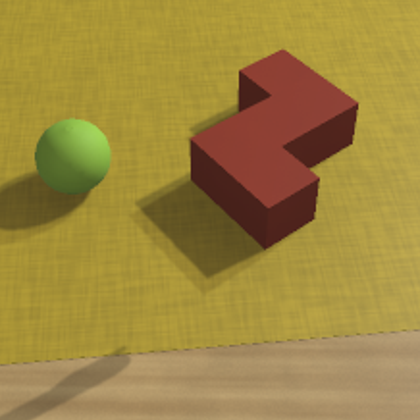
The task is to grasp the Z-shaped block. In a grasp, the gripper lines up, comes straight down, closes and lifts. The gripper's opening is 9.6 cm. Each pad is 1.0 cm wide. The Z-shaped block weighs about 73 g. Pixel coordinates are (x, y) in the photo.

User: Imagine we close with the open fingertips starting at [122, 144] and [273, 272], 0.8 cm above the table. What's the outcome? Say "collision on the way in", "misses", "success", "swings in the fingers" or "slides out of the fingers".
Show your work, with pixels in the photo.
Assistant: Way in: clear.
Between the pads: nothing. They close 0.5 cm to the side of it.
Answer: misses
